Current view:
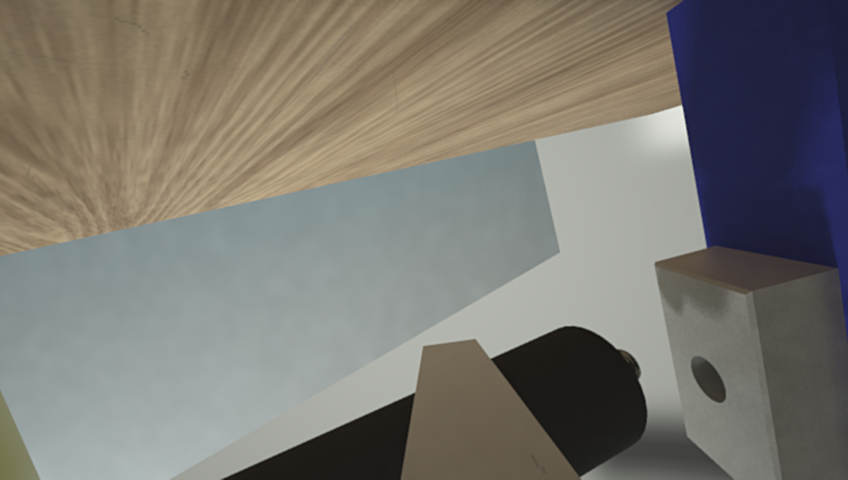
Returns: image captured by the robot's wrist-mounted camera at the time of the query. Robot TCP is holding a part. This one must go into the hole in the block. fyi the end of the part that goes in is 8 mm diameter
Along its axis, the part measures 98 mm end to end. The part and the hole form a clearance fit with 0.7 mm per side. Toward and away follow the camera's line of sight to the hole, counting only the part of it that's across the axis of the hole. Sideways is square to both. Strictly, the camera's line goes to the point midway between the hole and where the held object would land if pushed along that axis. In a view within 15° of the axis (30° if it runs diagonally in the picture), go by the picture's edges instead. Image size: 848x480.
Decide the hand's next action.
Tilt the part's rear end 9.0 degrees toward the top of the picture and 28.4 degrees away from the viewer, pivoting on its leading end. Move the part 0.006 m toward the bottom of the picture and 0.003 m toward the viewer. Then slide it straight in.
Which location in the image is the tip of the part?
(624, 365)
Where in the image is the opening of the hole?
(707, 378)
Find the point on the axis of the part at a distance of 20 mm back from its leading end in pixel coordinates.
(561, 398)
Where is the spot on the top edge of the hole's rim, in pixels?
(695, 356)
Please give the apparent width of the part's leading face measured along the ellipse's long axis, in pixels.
40 px
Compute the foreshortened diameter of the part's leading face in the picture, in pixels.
26 px
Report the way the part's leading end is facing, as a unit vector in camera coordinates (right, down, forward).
[0.87, -0.16, 0.47]
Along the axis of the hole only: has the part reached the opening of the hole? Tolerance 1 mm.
no
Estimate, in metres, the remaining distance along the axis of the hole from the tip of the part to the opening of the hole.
0.014 m
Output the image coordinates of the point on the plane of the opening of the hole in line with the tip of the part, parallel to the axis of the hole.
(684, 350)
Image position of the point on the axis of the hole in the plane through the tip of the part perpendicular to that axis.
(643, 395)
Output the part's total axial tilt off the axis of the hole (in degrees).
29.7 degrees
